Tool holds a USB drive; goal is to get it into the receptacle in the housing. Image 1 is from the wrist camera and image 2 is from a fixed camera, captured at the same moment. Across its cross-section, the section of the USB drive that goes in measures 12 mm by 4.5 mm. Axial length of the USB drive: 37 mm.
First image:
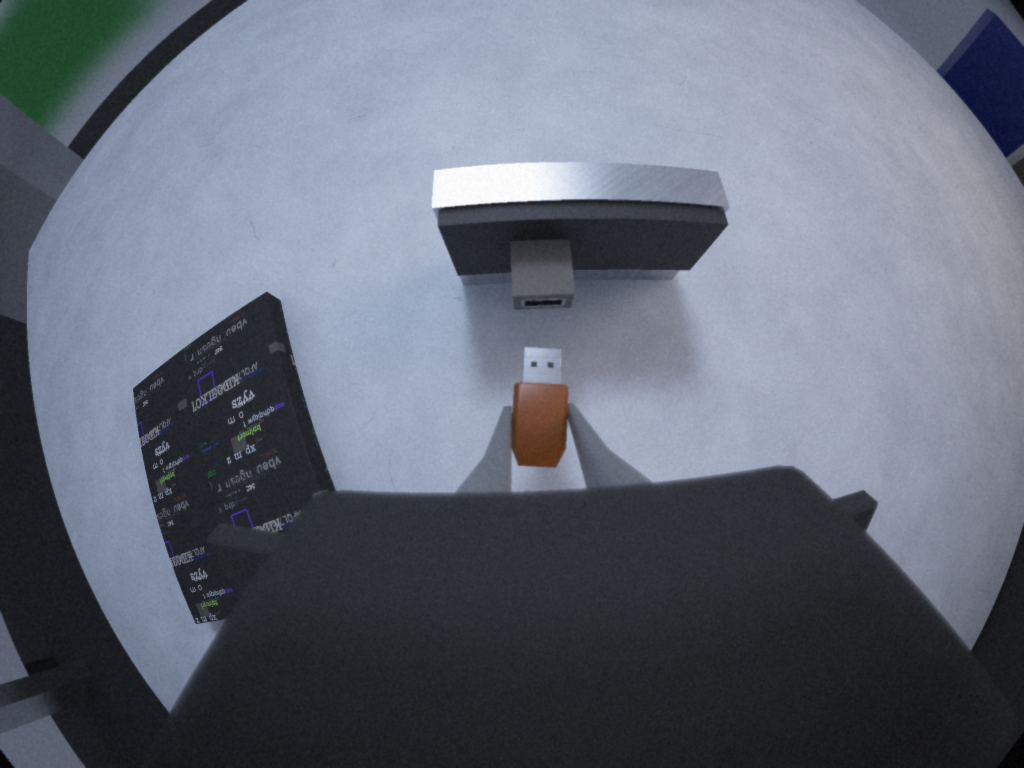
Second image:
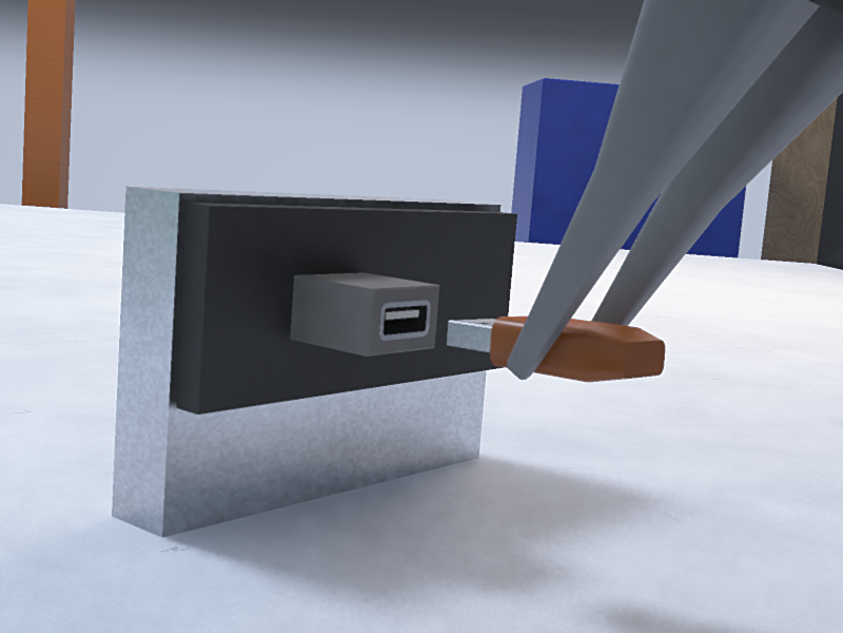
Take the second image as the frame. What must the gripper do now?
Swing the USB drive's rear end 6 deg away from the camera, pivoting on its tip. Shift the USB drive 1.2 mm away from the camera. Then slide it straight in.
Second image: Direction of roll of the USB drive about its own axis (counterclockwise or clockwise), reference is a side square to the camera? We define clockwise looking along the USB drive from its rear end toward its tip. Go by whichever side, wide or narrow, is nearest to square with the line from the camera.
Counterclockwise
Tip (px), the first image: (542, 349)
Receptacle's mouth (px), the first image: (543, 302)
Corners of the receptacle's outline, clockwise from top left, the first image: (524, 300), (562, 299), (561, 304), (524, 306)
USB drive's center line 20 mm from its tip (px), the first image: (539, 410)
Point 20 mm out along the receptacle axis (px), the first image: (546, 361)
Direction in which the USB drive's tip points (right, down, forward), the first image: [0.06, -0.97, 0.22]
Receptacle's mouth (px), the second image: (405, 319)
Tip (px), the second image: (469, 331)
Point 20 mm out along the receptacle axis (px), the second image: (490, 336)
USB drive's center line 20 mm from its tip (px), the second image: (557, 345)
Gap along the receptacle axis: 16.1 mm
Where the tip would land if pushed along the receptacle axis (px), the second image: (401, 318)
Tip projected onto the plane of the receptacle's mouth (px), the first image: (539, 302)
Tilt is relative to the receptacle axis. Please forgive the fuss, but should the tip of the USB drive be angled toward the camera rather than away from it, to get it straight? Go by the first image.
Yes
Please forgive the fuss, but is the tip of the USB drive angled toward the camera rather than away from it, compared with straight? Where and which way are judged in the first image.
No
